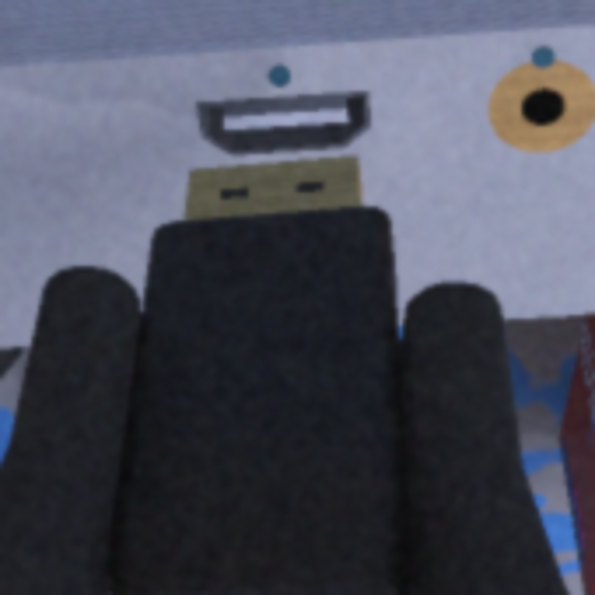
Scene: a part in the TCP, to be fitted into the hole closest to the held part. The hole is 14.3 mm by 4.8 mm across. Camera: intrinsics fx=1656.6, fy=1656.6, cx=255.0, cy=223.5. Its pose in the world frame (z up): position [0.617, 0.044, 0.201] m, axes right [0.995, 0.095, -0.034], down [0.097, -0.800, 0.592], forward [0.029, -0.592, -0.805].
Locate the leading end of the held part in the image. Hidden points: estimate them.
[276, 182]

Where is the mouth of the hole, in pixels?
[285, 124]

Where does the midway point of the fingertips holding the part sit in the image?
[270, 342]

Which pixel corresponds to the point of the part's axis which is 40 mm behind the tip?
[261, 541]

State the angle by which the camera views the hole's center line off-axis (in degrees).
33°

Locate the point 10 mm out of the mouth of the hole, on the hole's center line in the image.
[282, 188]

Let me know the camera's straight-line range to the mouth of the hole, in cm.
15.0 cm

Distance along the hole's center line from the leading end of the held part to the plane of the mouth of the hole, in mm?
12.5 mm

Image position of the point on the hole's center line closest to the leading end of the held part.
[282, 205]

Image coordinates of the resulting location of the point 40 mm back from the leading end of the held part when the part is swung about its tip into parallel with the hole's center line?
[261, 541]

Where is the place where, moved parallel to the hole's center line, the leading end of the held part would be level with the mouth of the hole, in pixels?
[280, 102]

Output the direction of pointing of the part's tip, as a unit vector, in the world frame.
[0.00, 0.00, -1.00]

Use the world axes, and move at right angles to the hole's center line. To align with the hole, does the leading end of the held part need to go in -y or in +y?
-y

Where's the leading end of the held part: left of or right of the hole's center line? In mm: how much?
Left, 0.5 mm

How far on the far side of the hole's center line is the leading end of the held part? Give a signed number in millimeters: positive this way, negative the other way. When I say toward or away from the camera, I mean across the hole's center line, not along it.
-2.3

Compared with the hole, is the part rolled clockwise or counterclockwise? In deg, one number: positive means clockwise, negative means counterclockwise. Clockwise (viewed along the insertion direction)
-1

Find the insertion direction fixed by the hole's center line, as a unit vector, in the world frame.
[0.00, 0.00, -1.00]

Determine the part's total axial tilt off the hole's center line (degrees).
0°
